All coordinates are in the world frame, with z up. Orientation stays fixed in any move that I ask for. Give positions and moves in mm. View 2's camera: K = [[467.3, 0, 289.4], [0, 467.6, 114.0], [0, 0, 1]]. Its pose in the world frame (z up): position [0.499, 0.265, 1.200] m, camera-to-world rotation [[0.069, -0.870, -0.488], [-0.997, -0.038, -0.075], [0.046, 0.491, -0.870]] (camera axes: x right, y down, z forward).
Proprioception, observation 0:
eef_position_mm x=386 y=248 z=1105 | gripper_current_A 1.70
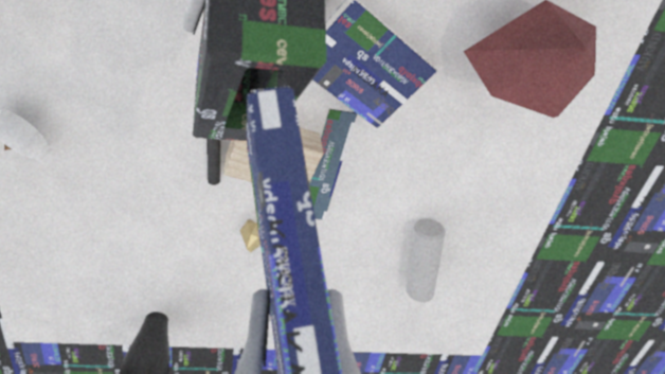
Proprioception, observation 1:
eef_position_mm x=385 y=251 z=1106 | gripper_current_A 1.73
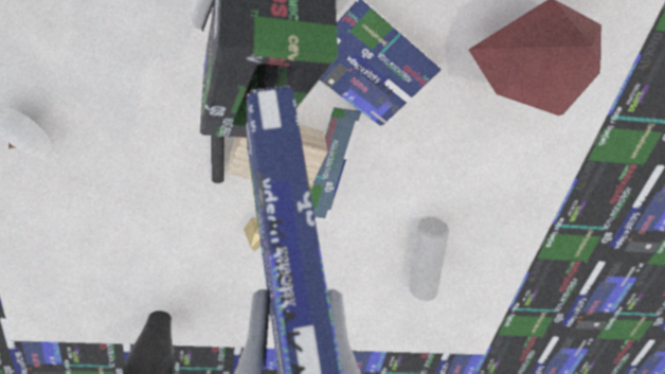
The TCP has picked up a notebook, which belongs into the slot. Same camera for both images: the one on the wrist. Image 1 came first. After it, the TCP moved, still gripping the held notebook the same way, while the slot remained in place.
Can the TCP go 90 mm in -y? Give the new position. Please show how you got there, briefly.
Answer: Now at x=385 y=251 z=1106
Move by x=0 y=-90 z=0
x: 385 + 0 = 385
y: 251 - 90 = 161
z: 1106 + 0 = 1106
=> x=385 y=161 z=1106
